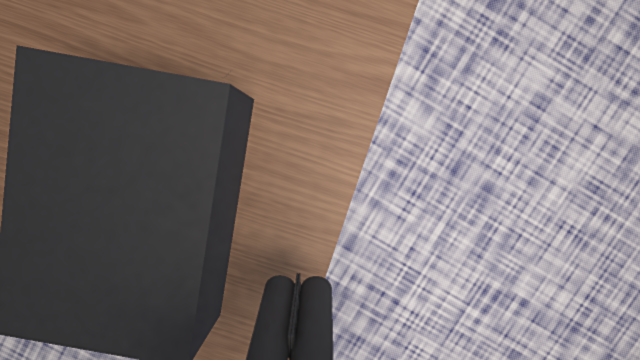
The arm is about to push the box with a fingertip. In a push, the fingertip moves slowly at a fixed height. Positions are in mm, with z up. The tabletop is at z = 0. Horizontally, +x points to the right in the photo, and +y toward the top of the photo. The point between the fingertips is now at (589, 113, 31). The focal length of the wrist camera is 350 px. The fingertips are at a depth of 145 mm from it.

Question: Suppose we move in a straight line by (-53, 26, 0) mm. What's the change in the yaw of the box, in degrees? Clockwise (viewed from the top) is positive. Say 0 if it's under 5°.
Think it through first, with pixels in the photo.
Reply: The push goes from (298, 287) to (167, 225).
In the photo, it goes mostly left.
The center of mass is at (136, 204). Projected to the push's height, it's at (124, 207).
The push's line passes through the center of mass.
Pushing left, through the center of mass, slides it with almost no turn.
Answer: 0
